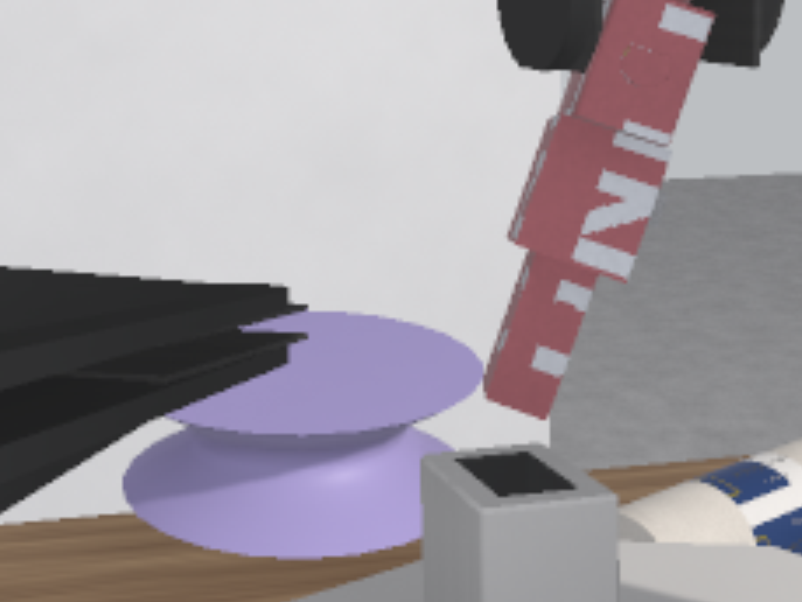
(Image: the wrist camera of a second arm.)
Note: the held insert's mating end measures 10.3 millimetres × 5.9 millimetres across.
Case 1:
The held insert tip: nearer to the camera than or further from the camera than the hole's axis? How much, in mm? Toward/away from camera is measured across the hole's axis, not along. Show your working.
Tip at (512, 401), hole at (514, 473)
Gap along the axis ≈ 6.0 mm
Pushed straight in, it lands at (513, 463)
Its miss has a component of 10.0 px further from the camera
Scale that way ≈ 3.23 px/mm
Offset = 10.0 / 3.23 = 3.1 mm
So: 3.1 mm further
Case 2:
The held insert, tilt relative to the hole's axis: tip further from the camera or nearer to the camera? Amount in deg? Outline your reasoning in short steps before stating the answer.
If it were straight, the held insert would be seen about 75° from end-on
It's seen about 82° from end-on
Its tail end leans 82 - 75 = 7° further from the camera, so its tip points nearer to the camera
So: 7 degrees nearer
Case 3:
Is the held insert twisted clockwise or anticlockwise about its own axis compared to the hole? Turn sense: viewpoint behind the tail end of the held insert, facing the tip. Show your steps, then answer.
Across its tip, its midline runs from (484, 391) to (540, 411)
Matched to the hole, that would run from (486, 393) to (538, 409)
So it's rolled about 20° clockwise
So: Clockwise
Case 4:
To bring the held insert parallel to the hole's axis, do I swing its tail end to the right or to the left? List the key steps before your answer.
Tip at (512, 401)
30 mm back along its center line: (617, 104)
If it were straight, that would be at (506, 87)
The difference has a component of 111.4 px to the right
At about 10.81 px/mm, that's 111.4 / 10.81 = 10.3 mm
Its tail end leans asin(10.3 / 30) = 20° that way, so its tip points to the left
So: Left
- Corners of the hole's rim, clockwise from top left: (457, 459), (526, 452), (575, 487), (501, 496)
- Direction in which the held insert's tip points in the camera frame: [-0.33, 0.94, 0.03]
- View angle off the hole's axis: 72 degrees
